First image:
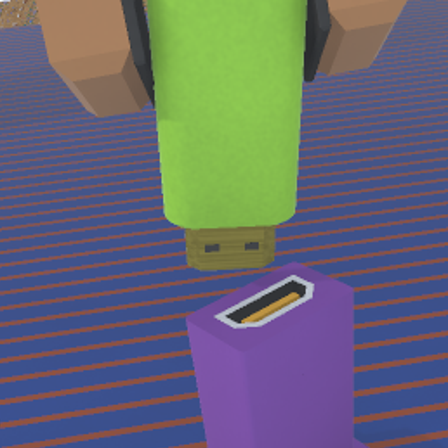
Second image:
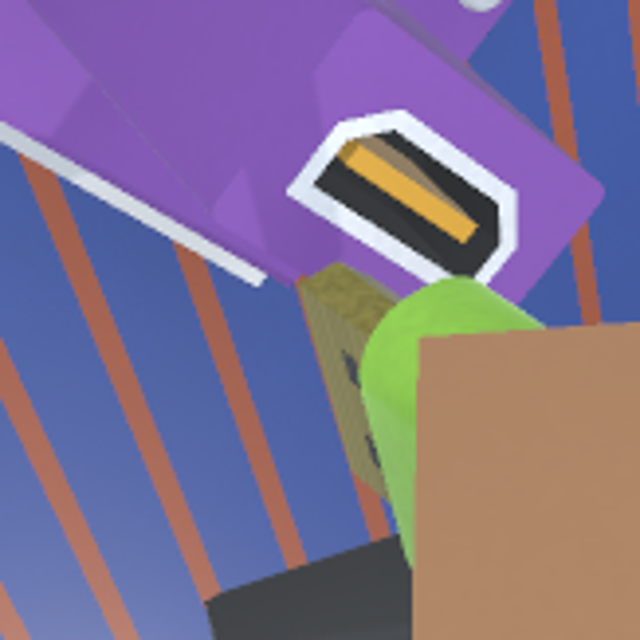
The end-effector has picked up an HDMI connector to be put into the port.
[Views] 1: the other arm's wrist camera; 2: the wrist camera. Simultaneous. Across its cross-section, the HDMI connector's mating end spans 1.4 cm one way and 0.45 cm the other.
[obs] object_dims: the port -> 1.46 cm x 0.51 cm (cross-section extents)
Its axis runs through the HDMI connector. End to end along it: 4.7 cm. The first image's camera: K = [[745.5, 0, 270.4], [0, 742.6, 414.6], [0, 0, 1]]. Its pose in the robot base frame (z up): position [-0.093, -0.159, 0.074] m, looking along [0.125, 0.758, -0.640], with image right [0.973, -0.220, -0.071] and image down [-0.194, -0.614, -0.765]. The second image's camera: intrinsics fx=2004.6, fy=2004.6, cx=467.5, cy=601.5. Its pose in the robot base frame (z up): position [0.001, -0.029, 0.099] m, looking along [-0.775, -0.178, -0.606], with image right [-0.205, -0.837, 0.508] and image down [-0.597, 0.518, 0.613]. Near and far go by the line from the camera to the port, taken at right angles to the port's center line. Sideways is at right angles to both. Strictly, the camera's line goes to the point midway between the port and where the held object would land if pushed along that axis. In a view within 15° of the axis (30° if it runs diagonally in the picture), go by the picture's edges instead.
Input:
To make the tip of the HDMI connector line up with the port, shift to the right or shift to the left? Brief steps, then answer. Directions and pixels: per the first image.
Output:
Tip at (230, 262), port at (270, 303)
Gap along the axis ≈ 3.9 mm
Pushed straight in, it lands at (233, 283)
Its miss has a component of 35.0 px to the left
Scale that way ≈ 6.23 px/mm
Offset = 35.0 / 6.23 = 5.6 mm
So: right
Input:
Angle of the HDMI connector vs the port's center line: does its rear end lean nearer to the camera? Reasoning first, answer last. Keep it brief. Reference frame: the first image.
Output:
If it were straight, the HDMI connector would be seen about 62° from end-on
It's seen about 56° from end-on
Its rear end leans 62 - 56 = 6° nearer to the camera, so its tip points further from the camera
So: yes
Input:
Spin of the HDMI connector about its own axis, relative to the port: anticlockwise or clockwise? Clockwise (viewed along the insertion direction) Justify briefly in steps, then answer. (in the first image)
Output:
Across its tip, its midline runs from (187, 264) to (274, 260)
Matched to the port, that would run from (196, 278) to (263, 246)
So it's rolled about 35° clockwise
So: clockwise
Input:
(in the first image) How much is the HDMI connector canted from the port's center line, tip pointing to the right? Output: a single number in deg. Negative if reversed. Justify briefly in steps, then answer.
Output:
Tip at (230, 262)
30 mm back along its center line: (228, 70)
If it were straight, that would be at (207, 64)
The difference has a component of 20.1 px to the right
At about 7.49 px/mm, that's 20.1 / 7.49 = 2.7 mm
Its rear end leans asin(2.7 / 30) = 5° that way, so its tip points to the left
So: -5
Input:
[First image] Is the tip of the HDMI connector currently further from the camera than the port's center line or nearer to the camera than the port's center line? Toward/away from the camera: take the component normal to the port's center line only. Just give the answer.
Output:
further
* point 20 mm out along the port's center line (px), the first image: (260, 180)
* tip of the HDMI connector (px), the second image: (355, 360)
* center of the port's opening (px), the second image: (420, 202)
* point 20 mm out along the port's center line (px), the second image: (610, 392)
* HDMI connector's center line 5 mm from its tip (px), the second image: (403, 398)
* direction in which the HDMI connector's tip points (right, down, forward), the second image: [-0.58, -0.50, 0.64]
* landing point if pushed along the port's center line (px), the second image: (323, 324)
